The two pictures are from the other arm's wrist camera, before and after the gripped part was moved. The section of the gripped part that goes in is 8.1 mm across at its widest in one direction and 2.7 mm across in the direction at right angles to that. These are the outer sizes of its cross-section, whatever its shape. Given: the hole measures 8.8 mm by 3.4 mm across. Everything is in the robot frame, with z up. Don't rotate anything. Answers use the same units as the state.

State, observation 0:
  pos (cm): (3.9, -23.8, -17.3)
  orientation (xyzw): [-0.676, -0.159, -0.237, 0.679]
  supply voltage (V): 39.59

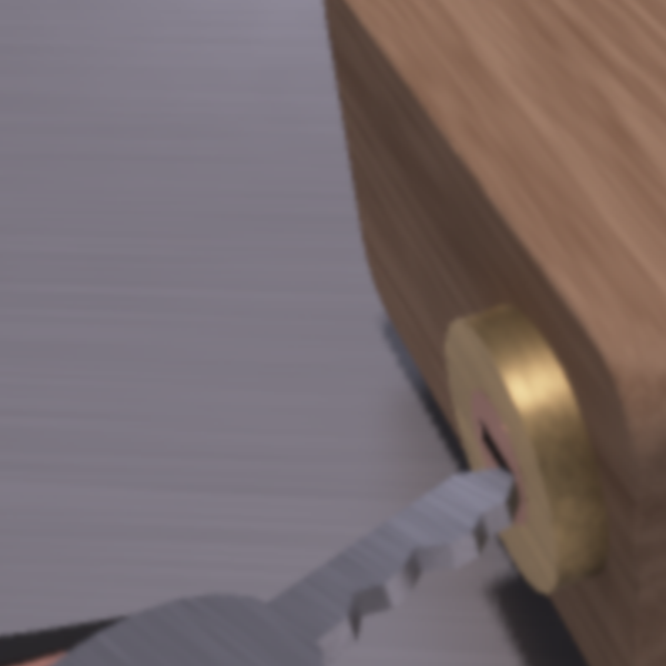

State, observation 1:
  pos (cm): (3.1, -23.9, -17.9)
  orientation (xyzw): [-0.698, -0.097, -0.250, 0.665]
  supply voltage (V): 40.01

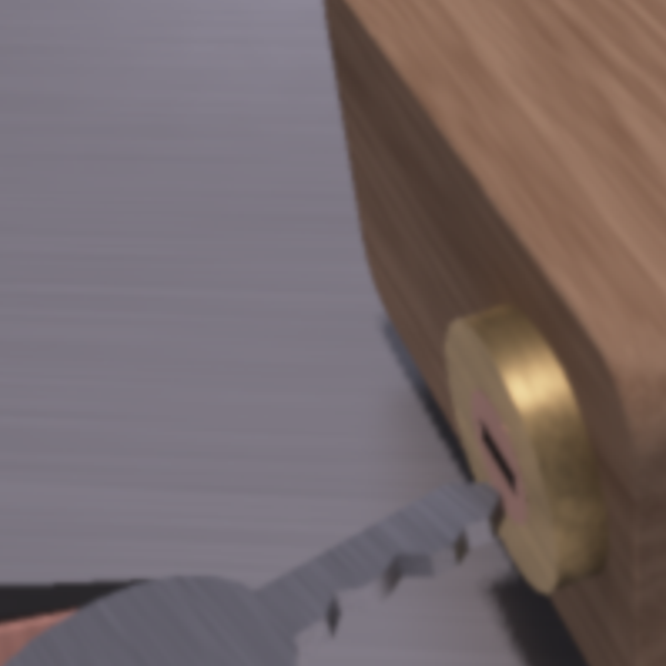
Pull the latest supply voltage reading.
40.01 V
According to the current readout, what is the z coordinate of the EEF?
-17.9 cm
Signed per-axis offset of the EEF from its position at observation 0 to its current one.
(-0.8, -0.1, -0.6)
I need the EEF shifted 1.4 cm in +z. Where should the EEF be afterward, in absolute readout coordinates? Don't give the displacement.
(3.1, -23.9, -16.5)
